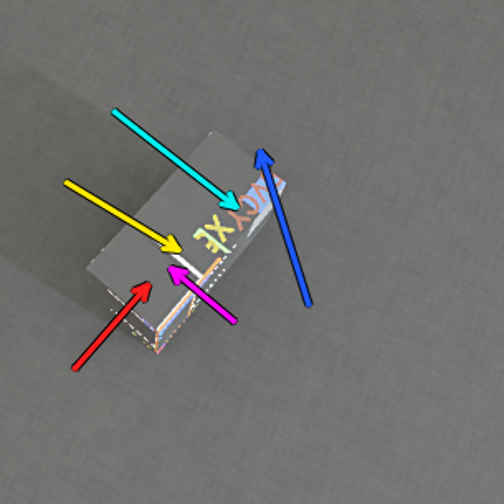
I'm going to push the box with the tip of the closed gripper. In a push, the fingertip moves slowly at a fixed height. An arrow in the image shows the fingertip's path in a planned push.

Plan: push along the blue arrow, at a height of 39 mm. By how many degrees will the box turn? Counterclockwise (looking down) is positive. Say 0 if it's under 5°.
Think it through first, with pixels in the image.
The push goes from (308, 304) to (260, 152).
In the image, it goes mostly up.
The center of mass is at (184, 244). Projected to the push's height, it's at (186, 233).
The push's line passes right of the center of mass.
Pushing up, right of the center of mass, turns it counterclockwise.
Answer: 23
